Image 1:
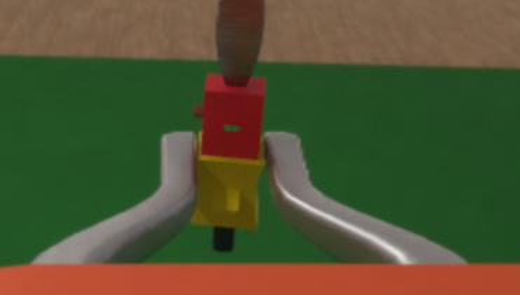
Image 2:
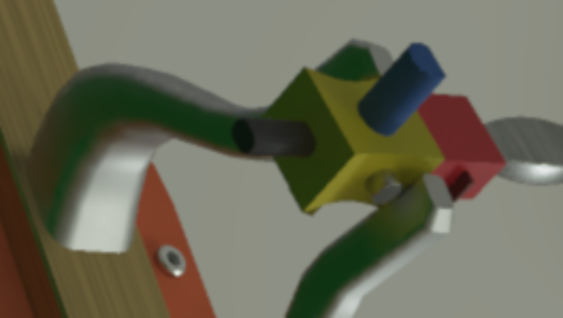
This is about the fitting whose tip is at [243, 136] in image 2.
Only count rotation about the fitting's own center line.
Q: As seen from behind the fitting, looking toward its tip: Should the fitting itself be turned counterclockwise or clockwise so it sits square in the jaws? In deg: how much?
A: counterclockwise, 7.7°
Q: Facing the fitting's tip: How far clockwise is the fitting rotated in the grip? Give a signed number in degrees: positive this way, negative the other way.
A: -7.7
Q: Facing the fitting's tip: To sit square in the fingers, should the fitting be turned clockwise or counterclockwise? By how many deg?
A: clockwise, 7.7°
